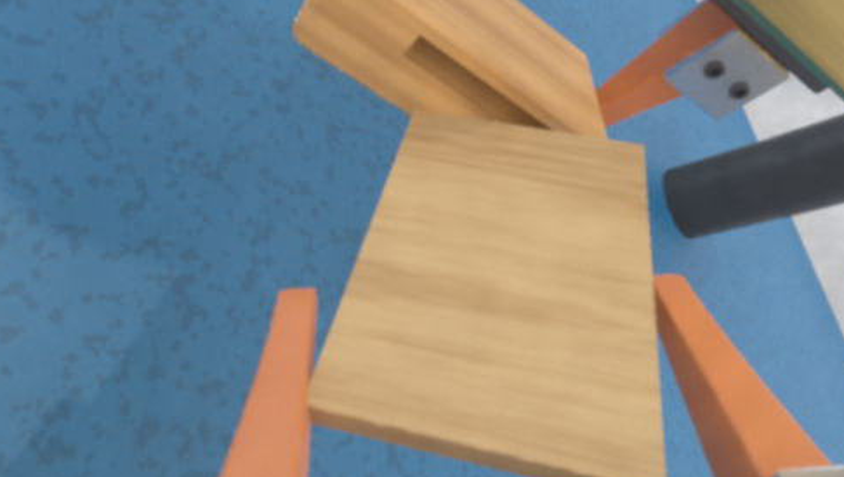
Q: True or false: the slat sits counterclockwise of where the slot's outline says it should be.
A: True.

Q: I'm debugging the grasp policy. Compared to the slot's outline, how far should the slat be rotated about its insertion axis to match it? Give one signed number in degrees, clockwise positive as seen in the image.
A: 36.1°

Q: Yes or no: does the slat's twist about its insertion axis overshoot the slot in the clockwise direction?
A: No

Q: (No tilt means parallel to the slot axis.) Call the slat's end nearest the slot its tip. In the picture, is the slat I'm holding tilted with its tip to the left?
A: No

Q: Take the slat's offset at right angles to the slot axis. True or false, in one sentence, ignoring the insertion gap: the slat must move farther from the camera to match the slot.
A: False, it must not move farther from the camera.

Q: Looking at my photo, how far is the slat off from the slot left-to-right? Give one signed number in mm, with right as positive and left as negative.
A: +4 mm
